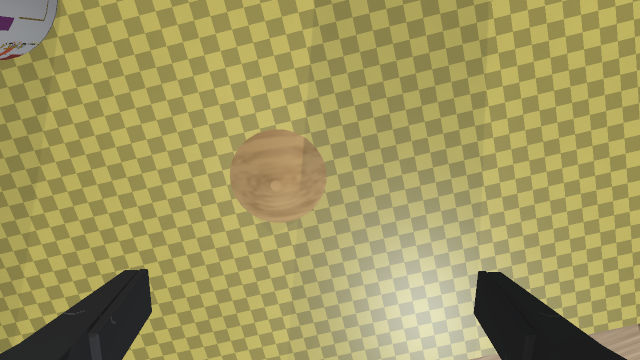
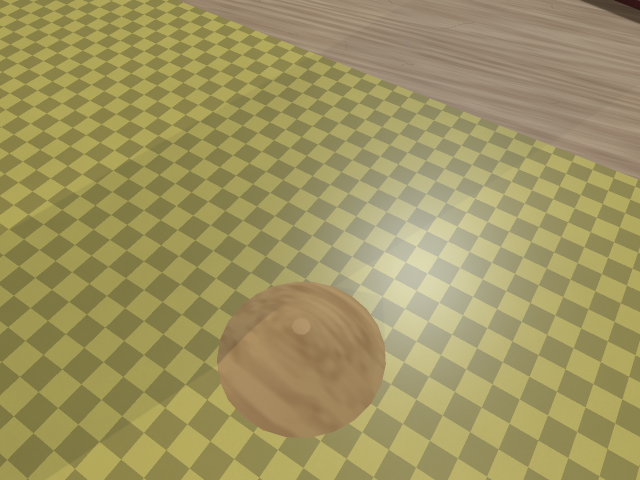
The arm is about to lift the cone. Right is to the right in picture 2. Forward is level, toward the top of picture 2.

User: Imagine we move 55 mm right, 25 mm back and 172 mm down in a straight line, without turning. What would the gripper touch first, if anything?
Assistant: The cone
